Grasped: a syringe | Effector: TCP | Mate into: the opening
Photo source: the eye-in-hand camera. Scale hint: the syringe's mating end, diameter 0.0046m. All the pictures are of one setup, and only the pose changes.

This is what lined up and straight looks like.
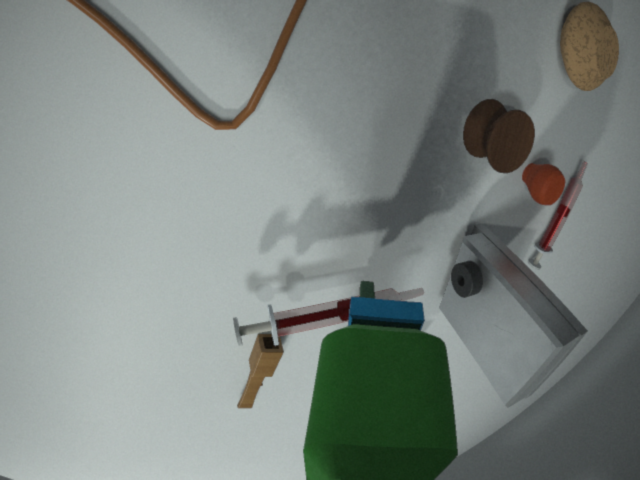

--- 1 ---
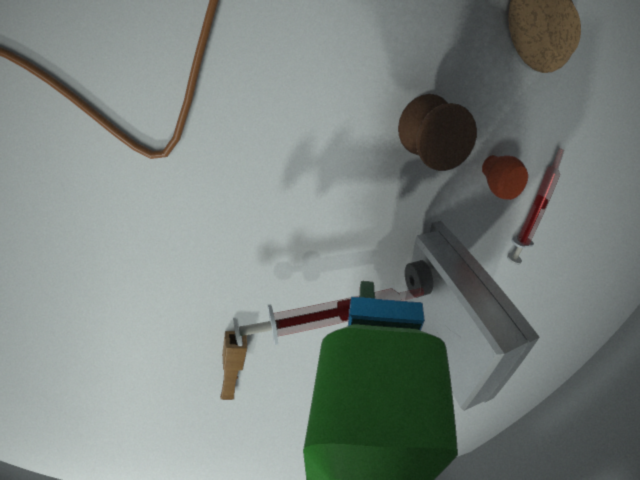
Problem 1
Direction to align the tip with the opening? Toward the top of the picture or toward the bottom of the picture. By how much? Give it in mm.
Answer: up, 6.5 mm
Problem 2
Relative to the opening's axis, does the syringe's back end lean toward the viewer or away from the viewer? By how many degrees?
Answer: toward, 5 degrees
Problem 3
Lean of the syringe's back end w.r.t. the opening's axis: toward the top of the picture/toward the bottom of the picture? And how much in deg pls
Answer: up, 1 degree
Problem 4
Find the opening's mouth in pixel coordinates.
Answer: x=411, y=280
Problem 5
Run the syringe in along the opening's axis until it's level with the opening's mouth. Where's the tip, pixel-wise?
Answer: x=422, y=291

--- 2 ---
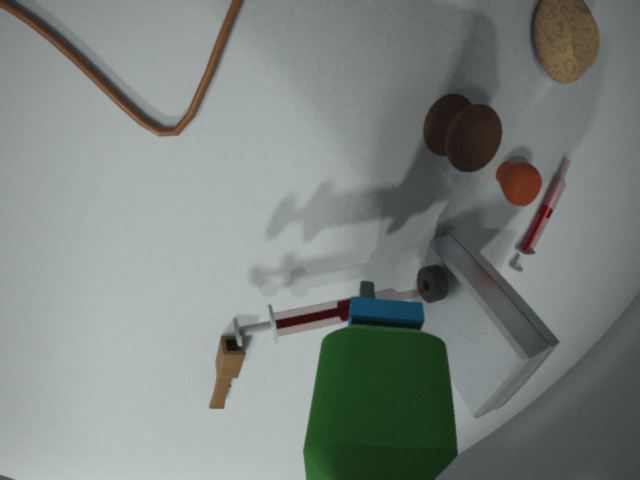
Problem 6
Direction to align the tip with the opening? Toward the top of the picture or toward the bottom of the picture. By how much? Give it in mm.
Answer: up, 2.4 mm
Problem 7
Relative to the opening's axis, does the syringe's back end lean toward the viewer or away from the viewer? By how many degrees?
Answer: 0 degrees
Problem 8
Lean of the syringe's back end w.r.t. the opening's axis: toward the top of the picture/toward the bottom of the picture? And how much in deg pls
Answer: 0 degrees
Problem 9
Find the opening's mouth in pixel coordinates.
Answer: x=425, y=285
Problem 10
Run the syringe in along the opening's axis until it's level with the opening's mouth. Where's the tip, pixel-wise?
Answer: x=428, y=289

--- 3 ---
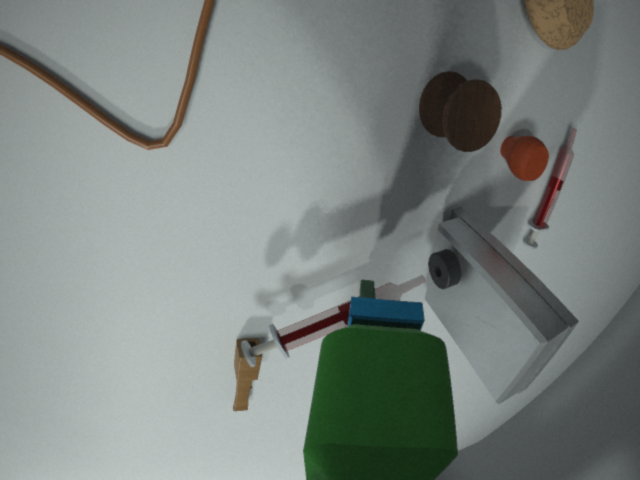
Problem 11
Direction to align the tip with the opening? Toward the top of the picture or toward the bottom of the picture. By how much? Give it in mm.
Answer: up, 0.9 mm
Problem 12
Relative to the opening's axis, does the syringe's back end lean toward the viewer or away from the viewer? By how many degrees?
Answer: away, 6 degrees
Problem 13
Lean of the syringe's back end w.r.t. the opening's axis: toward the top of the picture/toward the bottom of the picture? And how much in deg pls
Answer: down, 6 degrees
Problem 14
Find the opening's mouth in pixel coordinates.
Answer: x=437, y=271
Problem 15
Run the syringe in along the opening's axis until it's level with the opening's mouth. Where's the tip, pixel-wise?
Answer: x=439, y=273

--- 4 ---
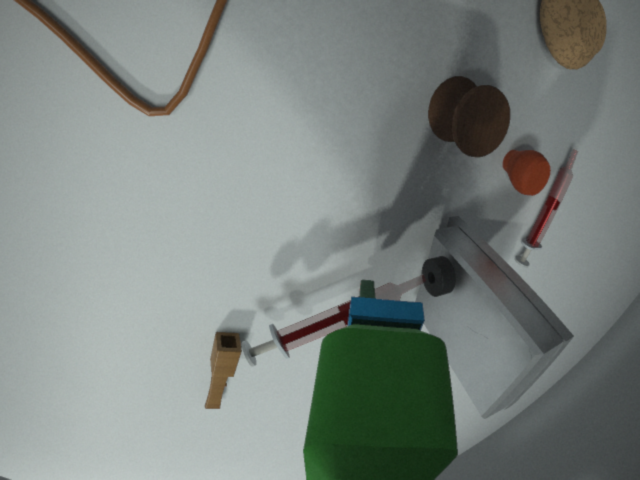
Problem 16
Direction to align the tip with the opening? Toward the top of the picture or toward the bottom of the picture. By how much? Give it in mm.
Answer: down, 0.8 mm
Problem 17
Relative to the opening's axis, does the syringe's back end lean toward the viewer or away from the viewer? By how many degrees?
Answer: away, 11 degrees
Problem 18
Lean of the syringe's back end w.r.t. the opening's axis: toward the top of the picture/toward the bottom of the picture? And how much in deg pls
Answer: down, 11 degrees
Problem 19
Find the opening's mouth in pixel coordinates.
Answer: x=431, y=278
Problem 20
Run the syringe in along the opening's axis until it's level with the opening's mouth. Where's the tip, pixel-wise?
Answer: x=429, y=276

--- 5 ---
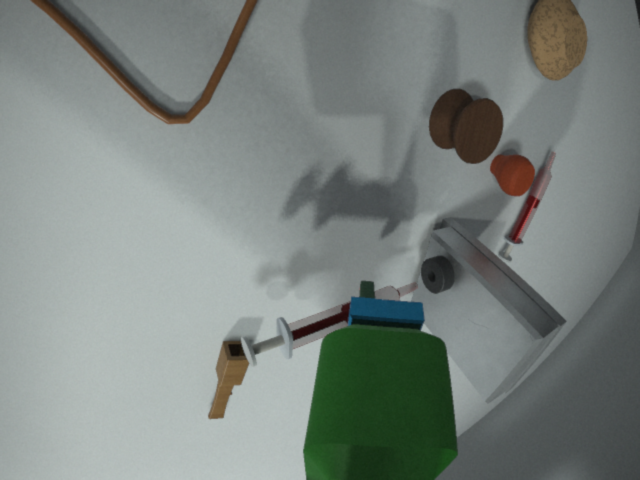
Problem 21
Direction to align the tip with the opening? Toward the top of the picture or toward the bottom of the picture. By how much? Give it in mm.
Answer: up, 1.7 mm
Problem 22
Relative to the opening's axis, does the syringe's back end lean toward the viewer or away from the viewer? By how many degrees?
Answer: toward, 7 degrees
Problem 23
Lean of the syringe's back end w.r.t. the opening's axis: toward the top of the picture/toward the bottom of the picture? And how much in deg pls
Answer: down, 5 degrees
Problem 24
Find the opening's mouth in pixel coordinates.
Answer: x=431, y=276
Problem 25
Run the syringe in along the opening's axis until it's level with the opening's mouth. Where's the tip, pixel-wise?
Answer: x=427, y=281

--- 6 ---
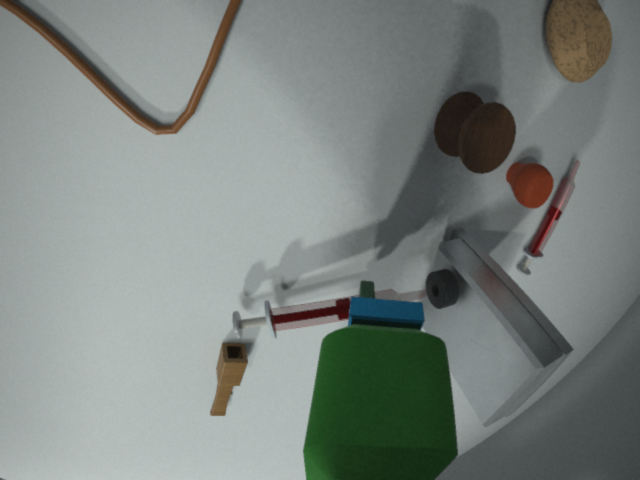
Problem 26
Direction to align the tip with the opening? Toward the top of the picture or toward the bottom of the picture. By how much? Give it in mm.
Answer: down, 0.1 mm
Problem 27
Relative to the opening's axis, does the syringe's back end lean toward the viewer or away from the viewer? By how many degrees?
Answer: away, 9 degrees
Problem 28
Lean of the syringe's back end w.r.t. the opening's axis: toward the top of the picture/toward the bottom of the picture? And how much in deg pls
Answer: up, 3 degrees
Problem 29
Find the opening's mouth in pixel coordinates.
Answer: x=435, y=290
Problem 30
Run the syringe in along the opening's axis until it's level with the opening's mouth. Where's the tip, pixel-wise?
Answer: x=435, y=290

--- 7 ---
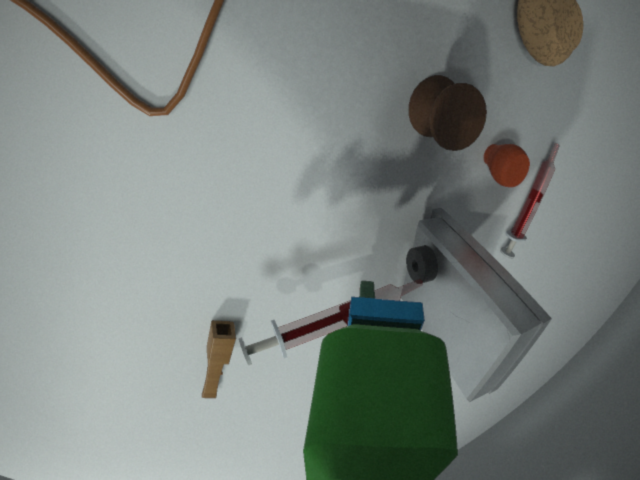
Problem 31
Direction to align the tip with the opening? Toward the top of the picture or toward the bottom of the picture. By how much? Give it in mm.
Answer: up, 8.3 mm
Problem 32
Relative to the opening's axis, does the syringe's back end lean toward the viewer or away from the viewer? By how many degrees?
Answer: 0 degrees
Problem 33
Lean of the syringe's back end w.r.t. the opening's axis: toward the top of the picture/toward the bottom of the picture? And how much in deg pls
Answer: down, 8 degrees
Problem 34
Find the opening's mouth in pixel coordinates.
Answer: x=415, y=266
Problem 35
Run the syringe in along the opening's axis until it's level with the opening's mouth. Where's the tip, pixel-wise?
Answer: x=421, y=282
